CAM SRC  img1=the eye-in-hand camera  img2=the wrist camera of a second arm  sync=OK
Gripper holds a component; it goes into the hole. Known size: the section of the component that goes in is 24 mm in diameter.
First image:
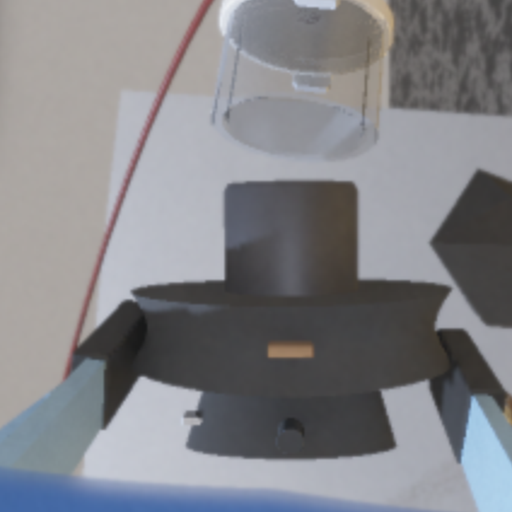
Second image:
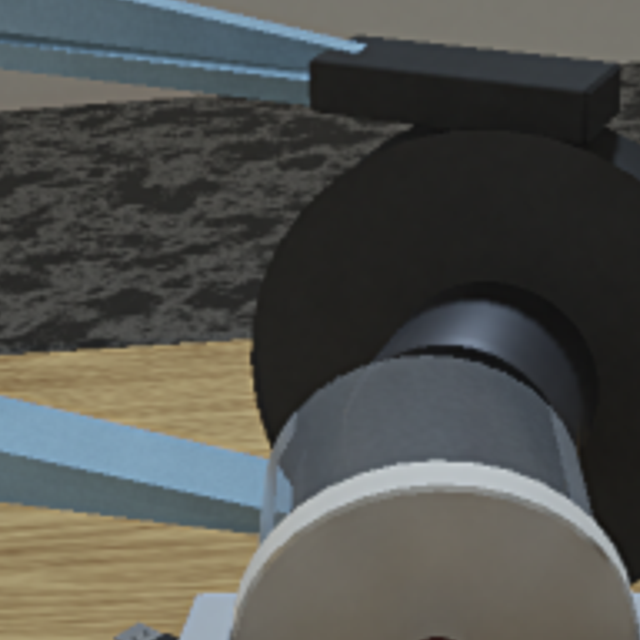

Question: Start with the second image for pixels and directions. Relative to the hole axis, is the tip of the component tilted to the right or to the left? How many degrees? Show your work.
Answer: Tip at (453, 452)
30 mm back along its center line: (510, 351)
If it were straight, that would be at (437, 318)
The difference has a component of 69.6 px to the right
At about 8.47 px/mm, that's 69.6 / 8.47 = 8.2 mm
Its rear end leans asin(8.2 / 30) = 16° that way, so its tip points to the left
Final answer: 16° left

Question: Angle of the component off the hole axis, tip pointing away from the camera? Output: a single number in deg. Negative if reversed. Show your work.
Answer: Tip at (453, 452)
30 mm back along its center line: (510, 351)
If it were straight, that would be at (437, 318)
The difference has a component of 34.2 px further from the camera
At about 7.58 px/mm, that's 34.2 / 7.58 = 4.5 mm
Its rear end leans asin(4.5 / 30) = 9° that way, so its tip points nearer to the camera
Final answer: -9
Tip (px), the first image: (290, 183)
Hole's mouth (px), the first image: (293, 130)
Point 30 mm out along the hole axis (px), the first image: (272, 295)
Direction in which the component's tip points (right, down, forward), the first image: [0.00, -0.99, 0.14]
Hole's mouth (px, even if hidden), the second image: (423, 497)
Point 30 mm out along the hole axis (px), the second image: (411, 350)
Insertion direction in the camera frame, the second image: [0.05, 0.48, -0.88]
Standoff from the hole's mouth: 8.9 mm
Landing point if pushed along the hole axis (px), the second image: (459, 501)
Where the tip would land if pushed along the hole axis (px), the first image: (296, 138)

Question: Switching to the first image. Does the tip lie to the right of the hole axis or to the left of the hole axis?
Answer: Right

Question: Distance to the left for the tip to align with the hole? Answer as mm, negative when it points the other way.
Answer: 0.7
